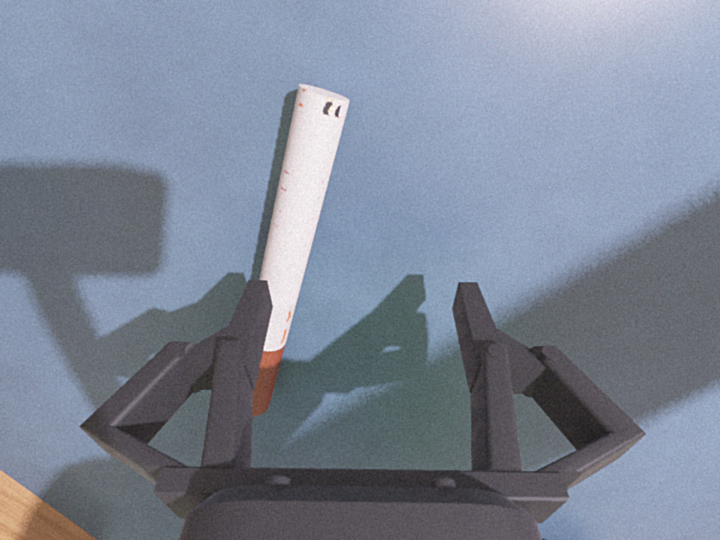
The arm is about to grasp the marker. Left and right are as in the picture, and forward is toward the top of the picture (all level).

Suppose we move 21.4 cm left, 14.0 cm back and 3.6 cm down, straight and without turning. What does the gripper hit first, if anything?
The marker
